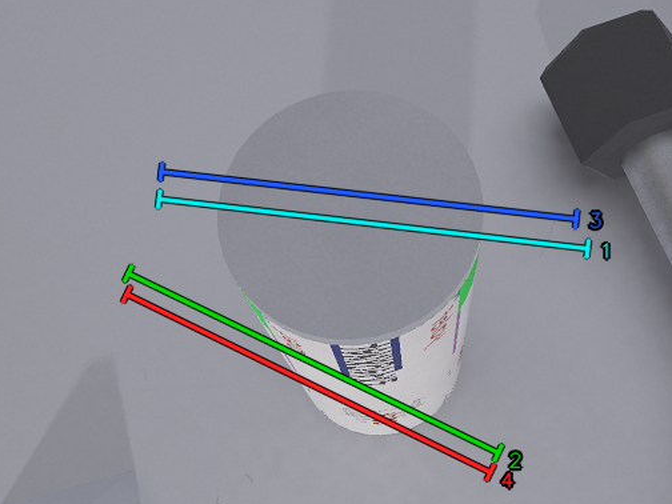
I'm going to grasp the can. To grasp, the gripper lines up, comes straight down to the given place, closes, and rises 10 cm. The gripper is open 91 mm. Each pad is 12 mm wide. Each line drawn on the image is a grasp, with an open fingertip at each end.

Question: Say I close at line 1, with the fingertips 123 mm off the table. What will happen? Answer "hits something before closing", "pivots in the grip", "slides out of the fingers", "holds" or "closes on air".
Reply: holds
